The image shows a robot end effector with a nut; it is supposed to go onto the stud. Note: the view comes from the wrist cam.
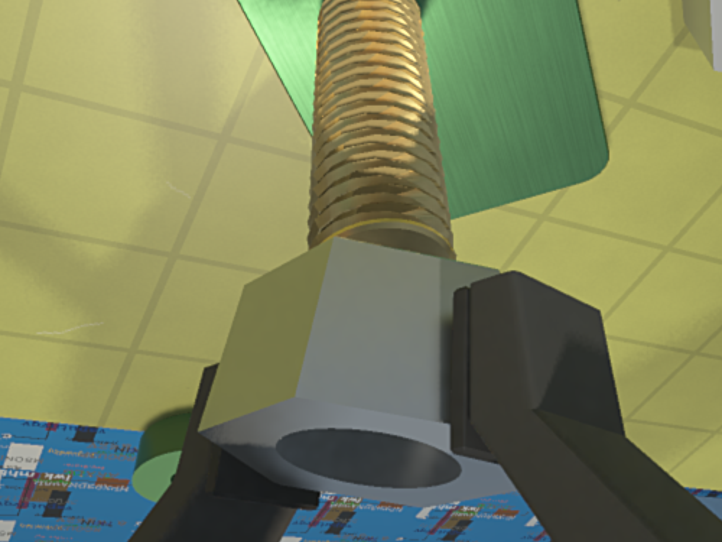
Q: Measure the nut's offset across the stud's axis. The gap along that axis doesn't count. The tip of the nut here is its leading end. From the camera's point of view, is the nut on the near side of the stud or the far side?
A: The near side.
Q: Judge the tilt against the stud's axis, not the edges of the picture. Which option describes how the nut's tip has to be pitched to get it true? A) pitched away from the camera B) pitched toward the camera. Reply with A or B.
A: A
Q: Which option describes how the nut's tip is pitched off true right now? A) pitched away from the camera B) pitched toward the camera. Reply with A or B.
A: B
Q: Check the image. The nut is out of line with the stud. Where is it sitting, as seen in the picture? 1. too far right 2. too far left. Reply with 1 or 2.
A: 1
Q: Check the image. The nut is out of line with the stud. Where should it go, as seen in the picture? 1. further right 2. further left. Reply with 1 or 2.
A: 2
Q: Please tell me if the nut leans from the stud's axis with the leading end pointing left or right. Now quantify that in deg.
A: right, 12.8 degrees
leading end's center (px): (394, 311)
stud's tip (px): (382, 274)
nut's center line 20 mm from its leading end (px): (369, 457)
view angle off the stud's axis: 52.4 degrees
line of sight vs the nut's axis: 65.9 degrees
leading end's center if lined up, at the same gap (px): (385, 317)
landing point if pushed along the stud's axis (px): (391, 269)
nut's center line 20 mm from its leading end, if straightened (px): (403, 445)
